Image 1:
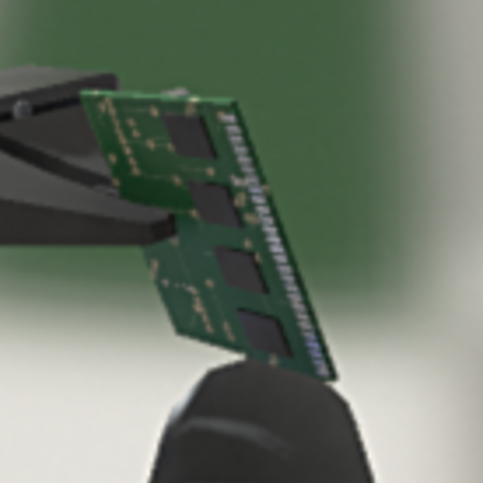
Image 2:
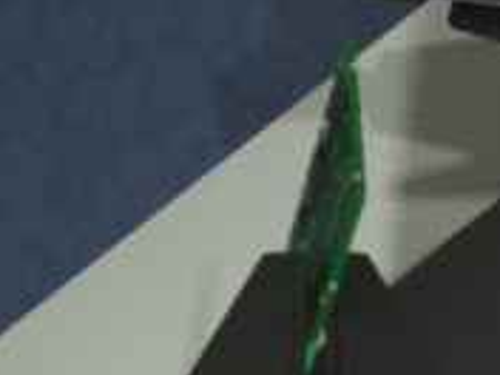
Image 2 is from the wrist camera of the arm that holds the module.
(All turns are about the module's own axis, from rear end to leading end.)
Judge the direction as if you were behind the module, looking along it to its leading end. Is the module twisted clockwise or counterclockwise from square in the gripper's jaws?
Clockwise
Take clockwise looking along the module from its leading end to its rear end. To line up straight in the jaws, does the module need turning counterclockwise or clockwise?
Clockwise
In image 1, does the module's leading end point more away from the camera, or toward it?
Toward
